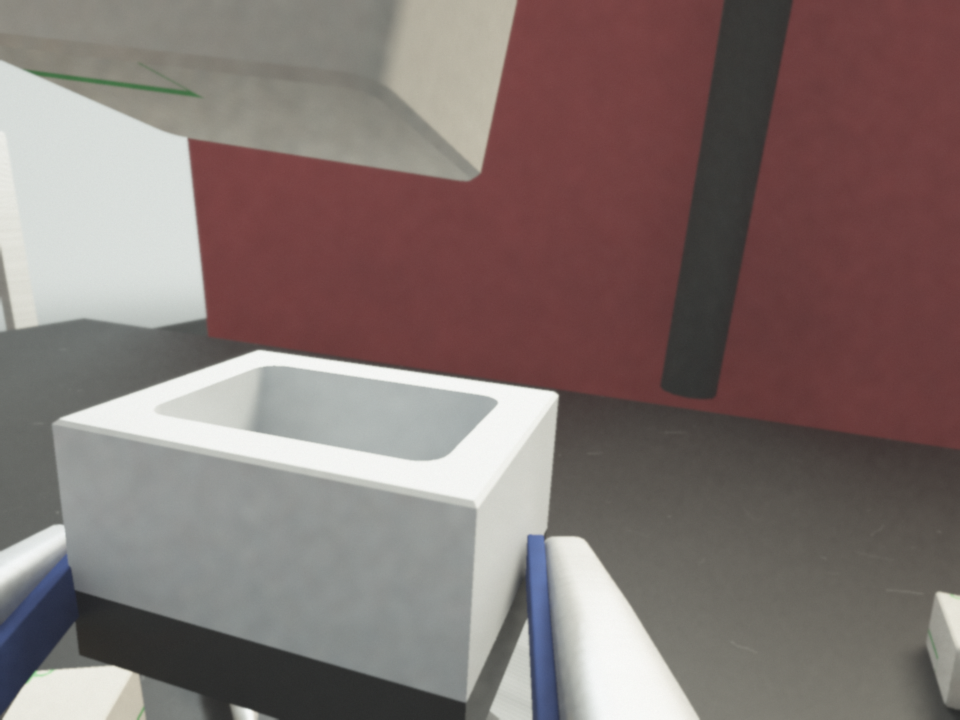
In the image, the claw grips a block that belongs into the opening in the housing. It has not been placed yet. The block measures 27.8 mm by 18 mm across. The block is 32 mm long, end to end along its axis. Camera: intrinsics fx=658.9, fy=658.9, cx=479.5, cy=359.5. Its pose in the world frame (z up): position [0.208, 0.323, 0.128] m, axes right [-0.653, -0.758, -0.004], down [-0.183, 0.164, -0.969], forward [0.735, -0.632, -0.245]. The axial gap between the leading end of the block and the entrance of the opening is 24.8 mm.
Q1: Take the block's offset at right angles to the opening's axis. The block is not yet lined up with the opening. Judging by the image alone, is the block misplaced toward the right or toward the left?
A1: Toward the left

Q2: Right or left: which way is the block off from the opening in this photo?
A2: It's off to the left.

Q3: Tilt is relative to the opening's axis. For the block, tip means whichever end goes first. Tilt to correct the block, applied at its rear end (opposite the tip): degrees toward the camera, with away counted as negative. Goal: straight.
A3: 8°

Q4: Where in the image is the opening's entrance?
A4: [335, 404]

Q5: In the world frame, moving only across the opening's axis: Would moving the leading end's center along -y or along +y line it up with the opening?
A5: -y

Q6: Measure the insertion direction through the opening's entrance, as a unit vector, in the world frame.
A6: [0.04, 0.04, -1.00]

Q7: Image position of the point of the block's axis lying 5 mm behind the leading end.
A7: [257, 40]

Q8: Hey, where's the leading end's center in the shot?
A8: [242, 119]

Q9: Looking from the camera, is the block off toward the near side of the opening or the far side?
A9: Near side

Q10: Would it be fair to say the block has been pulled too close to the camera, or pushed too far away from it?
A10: pulled

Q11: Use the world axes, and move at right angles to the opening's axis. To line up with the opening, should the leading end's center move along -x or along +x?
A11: +x

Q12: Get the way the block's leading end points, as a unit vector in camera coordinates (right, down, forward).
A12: [-0.21, 0.98, 0.07]

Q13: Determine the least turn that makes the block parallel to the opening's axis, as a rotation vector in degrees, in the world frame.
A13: [-14, -2, -1]

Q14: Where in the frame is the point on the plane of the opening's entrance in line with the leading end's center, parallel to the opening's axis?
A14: [255, 476]

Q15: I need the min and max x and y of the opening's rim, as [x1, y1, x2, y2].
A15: [139, 363, 504, 466]

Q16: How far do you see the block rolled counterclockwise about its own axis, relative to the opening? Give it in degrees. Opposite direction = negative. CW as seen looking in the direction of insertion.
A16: -1

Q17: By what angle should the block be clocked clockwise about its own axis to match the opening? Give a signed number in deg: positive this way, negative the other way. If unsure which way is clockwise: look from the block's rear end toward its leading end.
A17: -1

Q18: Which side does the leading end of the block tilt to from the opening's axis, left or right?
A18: Left

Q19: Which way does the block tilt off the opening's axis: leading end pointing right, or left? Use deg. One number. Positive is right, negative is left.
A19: -12
